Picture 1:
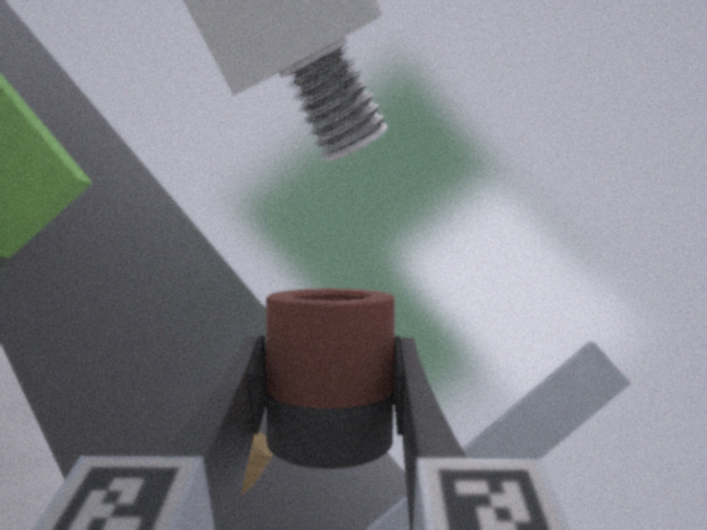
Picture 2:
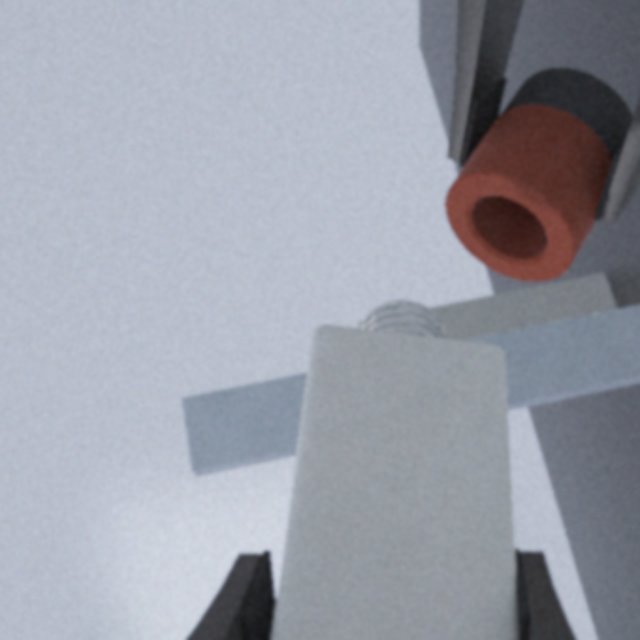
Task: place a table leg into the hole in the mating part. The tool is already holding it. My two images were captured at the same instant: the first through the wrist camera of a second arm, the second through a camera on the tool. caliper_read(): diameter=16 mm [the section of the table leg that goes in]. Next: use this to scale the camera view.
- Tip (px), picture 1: (355, 144)
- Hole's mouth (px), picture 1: (330, 295)
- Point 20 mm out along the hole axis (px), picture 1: (331, 205)
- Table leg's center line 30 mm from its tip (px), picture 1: (287, 3)
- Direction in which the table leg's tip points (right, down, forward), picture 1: [0.44, 0.82, 0.36]
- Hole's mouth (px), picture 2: (507, 231)
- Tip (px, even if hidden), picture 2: (402, 332)
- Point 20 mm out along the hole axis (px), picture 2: (461, 302)
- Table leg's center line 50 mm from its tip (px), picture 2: (392, 550)
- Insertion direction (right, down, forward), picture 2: [0.47, -0.77, 0.43]
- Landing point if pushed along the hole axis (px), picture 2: (484, 210)
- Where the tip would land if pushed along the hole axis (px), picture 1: (354, 297)

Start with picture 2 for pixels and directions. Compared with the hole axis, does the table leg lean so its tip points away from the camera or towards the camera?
Away

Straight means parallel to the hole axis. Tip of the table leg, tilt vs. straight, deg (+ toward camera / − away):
-27.5°

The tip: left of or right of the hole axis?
Left

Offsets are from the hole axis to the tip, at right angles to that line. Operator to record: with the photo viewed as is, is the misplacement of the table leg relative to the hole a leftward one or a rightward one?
Leftward

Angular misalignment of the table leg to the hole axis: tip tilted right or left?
Left

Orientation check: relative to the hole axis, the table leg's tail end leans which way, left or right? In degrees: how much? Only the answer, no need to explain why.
Right, 18.9°

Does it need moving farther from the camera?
Yes.

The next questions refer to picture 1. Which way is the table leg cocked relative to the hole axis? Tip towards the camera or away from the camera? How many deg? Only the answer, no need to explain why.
Away, 19.6°

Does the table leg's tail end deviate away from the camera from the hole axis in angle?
No
